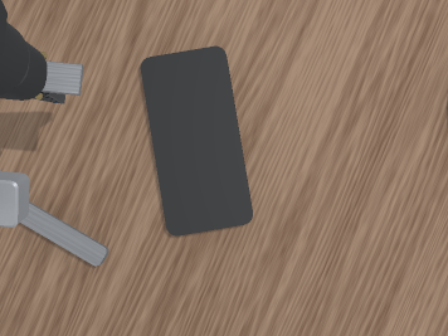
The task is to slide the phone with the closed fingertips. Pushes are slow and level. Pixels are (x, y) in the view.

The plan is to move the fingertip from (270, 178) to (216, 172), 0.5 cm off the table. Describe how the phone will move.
It slides, and turns clockwise by about 15° (seen from above).
